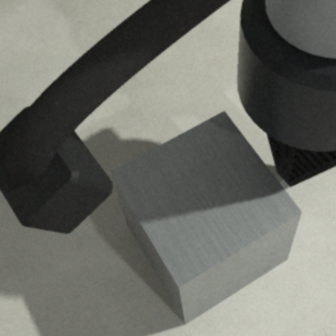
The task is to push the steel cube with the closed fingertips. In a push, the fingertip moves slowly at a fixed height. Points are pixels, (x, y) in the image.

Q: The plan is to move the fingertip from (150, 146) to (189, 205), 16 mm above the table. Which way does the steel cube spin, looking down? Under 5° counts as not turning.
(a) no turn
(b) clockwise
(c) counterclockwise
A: a
